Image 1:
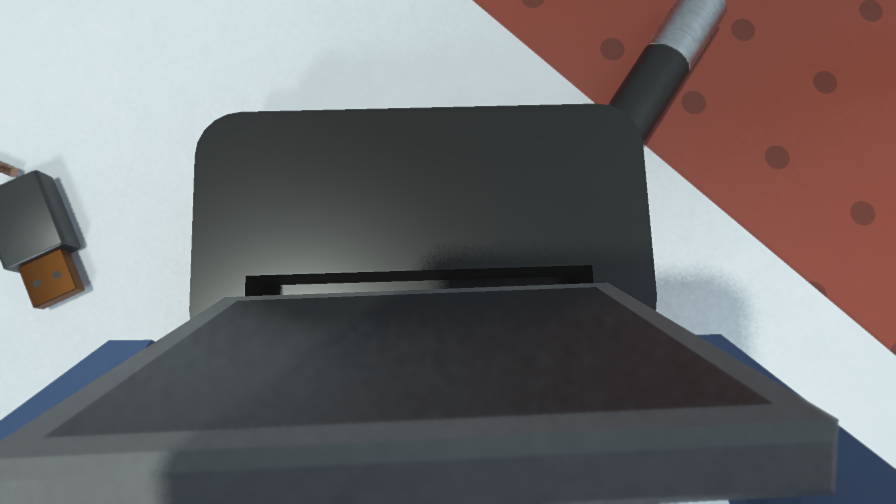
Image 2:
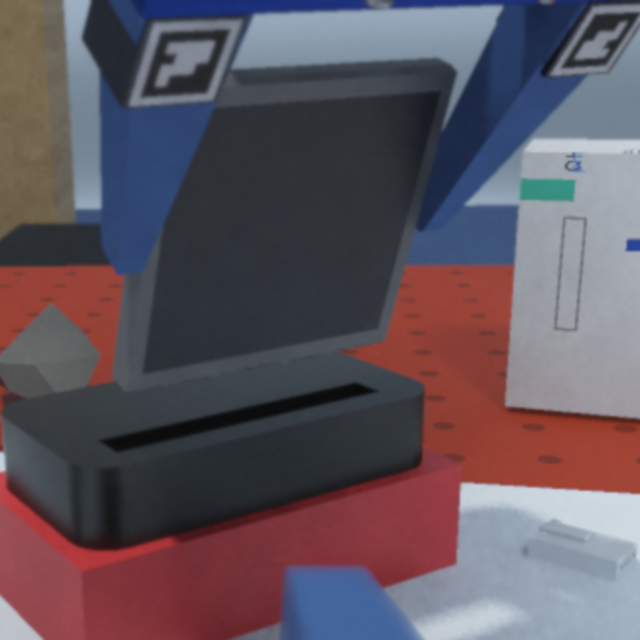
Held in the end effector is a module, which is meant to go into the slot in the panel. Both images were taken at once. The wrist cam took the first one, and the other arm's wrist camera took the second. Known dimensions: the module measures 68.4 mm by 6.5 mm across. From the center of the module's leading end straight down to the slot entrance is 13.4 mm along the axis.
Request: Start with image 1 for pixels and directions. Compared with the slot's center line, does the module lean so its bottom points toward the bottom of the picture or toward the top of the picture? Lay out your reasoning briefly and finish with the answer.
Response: Bottom at [419, 306]
50 mm back along its center line: [418, 409]
If it were straight, that would be at [409, 264]
The difference has a component of 144.1 px toward the bottom of the picture
At about 9.82 px/mm, that's 144.1 / 9.82 = 14.7 mm
Its top leans asin(14.7 / 50) = 17° that way, so its bottom points toward the top of the picture
So: up
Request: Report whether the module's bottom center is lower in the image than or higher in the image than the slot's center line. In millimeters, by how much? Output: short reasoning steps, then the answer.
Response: Bottom at [419, 306], slot at [420, 292]
Gap along the axis ≈ 13.4 mm
Pushed straight in, it lands at [420, 311]
Its miss has a component of 19.6 px toward the bottom of the picture
Scale that way ≈ 4.92 px/mm
Offset = 19.6 / 4.92 = 4.0 mm
So: 4.0 mm lower
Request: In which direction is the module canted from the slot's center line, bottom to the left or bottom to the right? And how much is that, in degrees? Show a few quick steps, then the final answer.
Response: Bottom at [419, 306]
50 mm back along its center line: [418, 409]
If it were straight, that would be at [409, 264]
The difference has a component of 9.6 px to the right
At about 9.75 px/mm, that's 9.6 / 9.75 = 1.0 mm
Its top leans asin(1.0 / 50) = 1° that way, so its bottom points to the left
So: 1 degree left
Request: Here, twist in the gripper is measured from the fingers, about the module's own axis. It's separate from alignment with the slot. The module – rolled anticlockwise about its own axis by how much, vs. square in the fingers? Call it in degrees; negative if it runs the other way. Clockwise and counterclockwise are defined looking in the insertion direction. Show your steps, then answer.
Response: Across its bottom, its midline runs from [235, 313] to [599, 299]
Square in the fingers, that would run from [235, 308] to [599, 304]
So it's rolled about 2° anticlockwise
So: 2
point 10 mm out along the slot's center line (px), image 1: [419, 286]
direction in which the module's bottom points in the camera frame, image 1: [-0.04, -0.13, 0.99]
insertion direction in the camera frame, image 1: [-0.02, 0.17, 0.99]
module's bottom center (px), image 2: [254, 362]
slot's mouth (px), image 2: [245, 414]
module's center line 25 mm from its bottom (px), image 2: [275, 260]
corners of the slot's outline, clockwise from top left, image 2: [97, 440], [356, 382], [380, 391], [116, 452]
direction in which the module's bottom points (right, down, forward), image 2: [-0.12, 0.82, 0.55]
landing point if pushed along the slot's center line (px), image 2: [254, 419]
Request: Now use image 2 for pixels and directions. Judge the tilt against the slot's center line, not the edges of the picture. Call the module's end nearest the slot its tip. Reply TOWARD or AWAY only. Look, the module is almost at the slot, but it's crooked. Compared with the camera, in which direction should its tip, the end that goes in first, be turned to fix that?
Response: TOWARD
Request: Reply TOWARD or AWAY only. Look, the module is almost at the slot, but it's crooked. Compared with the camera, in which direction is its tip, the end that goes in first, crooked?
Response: AWAY
